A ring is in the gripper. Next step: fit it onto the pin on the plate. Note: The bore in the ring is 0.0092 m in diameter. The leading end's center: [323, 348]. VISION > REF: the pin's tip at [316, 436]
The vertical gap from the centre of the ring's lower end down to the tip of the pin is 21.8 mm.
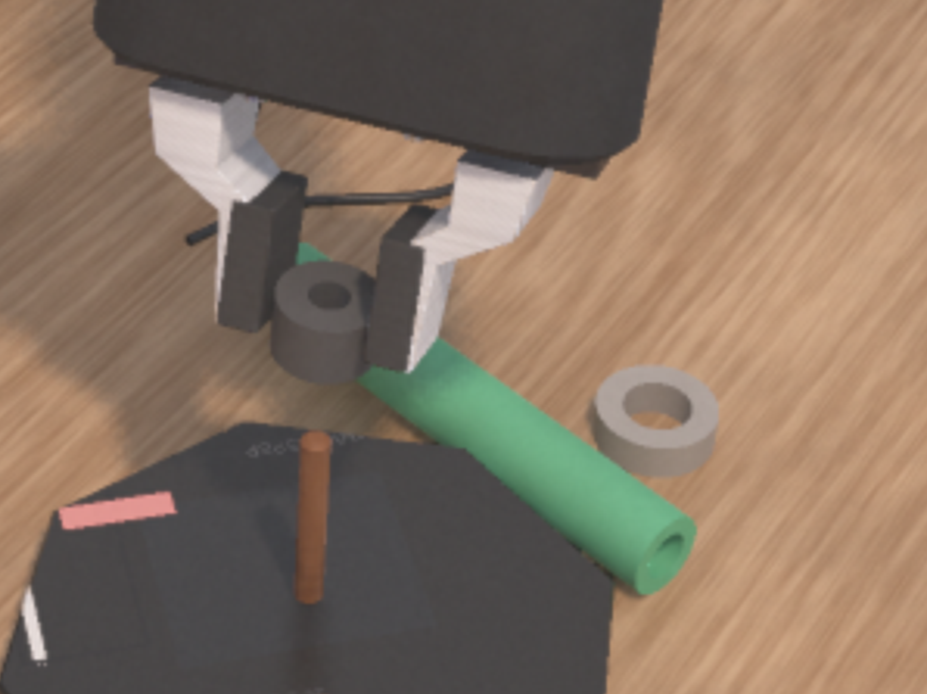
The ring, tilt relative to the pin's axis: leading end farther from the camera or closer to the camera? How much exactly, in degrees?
1° farther
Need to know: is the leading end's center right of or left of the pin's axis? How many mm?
0.6 mm right
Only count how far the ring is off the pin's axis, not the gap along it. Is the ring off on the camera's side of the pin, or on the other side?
the other side
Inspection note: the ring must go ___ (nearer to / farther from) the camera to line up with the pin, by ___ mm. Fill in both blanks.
Nearer to, 3.8 mm
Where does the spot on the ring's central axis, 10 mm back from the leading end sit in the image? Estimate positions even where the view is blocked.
[327, 313]
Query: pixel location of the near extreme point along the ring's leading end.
[321, 385]
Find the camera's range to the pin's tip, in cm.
63.6 cm
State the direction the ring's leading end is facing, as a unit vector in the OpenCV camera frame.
[-0.10, 0.83, 0.56]
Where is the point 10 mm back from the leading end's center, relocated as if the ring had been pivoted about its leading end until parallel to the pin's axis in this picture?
[325, 312]
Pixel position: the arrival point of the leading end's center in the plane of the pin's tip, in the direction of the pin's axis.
[319, 424]
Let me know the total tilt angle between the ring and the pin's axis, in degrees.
3
